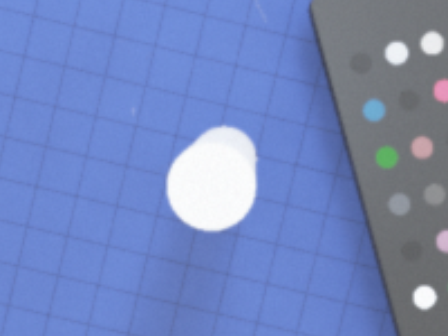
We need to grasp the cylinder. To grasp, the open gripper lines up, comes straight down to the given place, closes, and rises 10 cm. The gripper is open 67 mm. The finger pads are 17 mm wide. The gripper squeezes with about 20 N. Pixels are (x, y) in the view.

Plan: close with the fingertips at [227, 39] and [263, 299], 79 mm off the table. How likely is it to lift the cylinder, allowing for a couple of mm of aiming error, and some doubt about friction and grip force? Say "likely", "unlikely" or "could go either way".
could go either way
